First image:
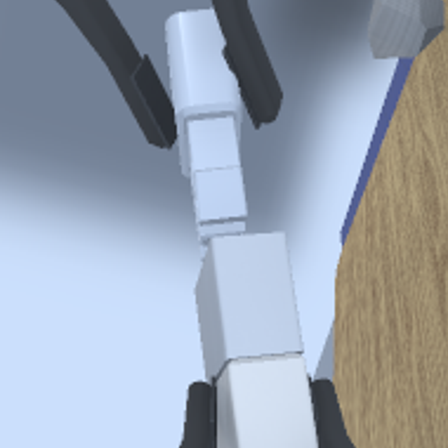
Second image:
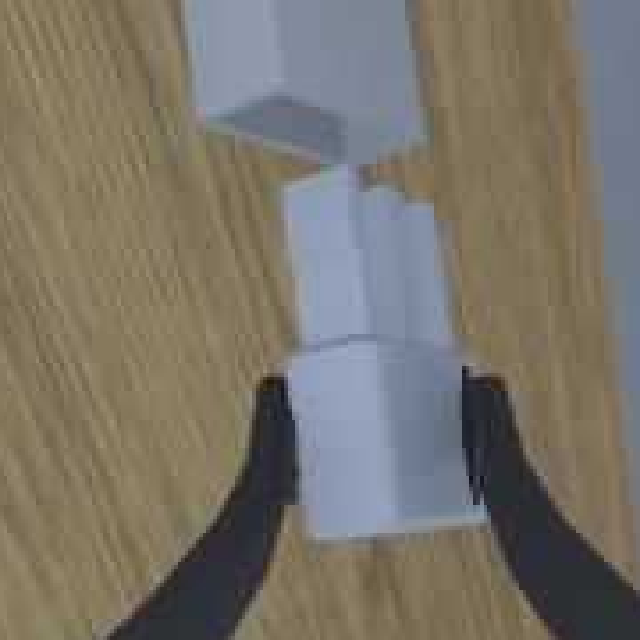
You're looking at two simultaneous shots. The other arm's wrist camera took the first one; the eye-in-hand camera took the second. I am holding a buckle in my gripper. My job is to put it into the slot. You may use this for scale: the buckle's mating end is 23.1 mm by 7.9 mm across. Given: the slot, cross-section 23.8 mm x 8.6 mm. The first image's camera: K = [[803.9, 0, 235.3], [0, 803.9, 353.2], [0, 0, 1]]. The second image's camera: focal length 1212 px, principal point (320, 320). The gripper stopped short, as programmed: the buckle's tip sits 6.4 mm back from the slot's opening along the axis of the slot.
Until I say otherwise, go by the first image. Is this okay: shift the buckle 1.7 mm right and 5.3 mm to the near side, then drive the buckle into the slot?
No. Roll the buckle 7° counterclockwise, as seen from its rear end. Then make that move, and slide it straight in.
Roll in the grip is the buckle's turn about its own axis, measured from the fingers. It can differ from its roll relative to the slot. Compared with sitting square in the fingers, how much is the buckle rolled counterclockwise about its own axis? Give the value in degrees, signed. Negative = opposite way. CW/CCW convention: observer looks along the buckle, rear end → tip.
29
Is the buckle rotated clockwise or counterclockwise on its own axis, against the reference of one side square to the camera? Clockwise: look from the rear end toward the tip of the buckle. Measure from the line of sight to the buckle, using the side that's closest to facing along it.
counterclockwise
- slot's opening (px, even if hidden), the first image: (236, 264)
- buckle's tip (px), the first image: (223, 240)
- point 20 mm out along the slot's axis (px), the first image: (220, 153)
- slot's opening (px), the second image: (317, 132)
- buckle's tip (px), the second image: (360, 195)
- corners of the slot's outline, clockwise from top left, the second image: (214, 121), (279, 93), (410, 142), (349, 164)
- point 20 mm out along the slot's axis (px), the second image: (342, 312)
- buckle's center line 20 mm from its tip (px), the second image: (386, 373)
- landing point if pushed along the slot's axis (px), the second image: (352, 140)
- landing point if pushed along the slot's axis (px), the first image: (227, 275)
